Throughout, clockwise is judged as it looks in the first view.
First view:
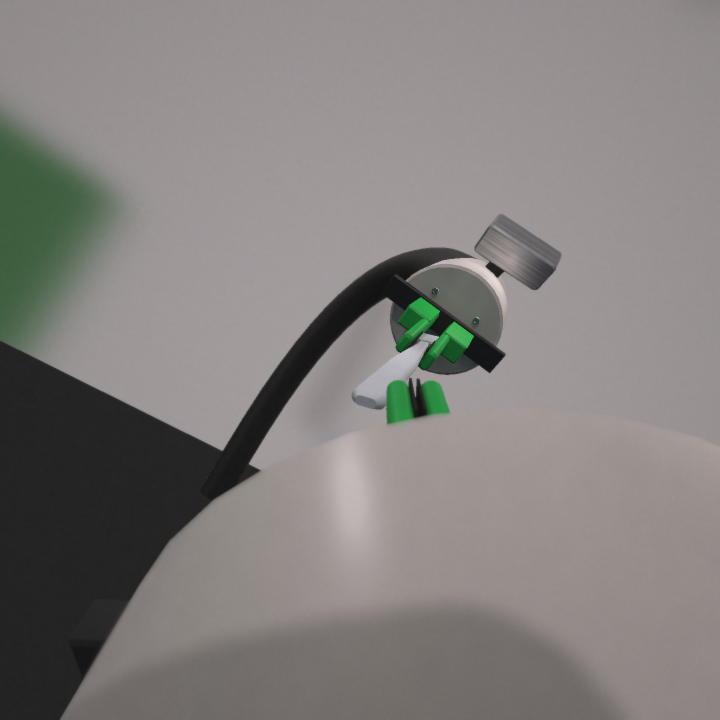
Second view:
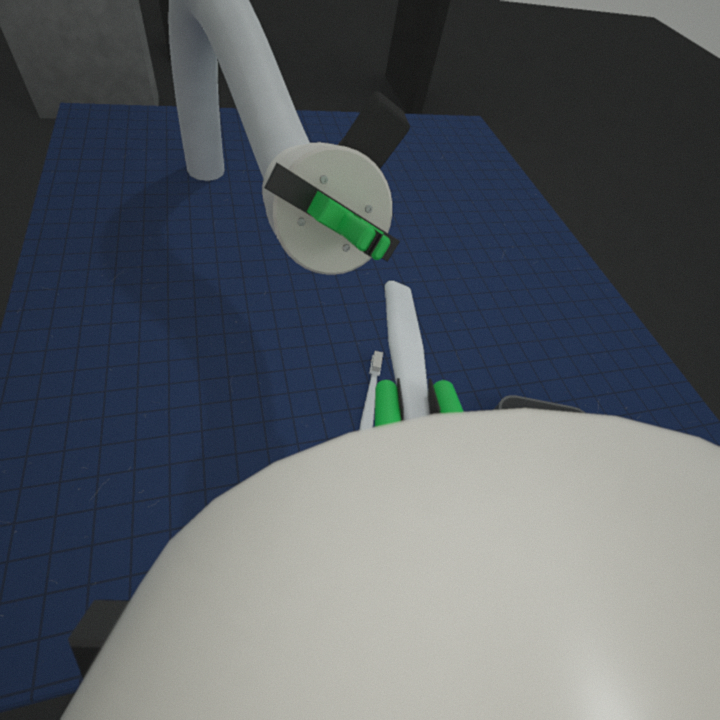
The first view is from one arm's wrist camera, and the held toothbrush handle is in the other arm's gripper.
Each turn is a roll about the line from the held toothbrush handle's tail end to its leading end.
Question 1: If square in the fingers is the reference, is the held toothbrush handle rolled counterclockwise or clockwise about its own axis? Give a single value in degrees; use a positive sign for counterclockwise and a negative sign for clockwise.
23.2

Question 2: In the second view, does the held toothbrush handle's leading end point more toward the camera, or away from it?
Away
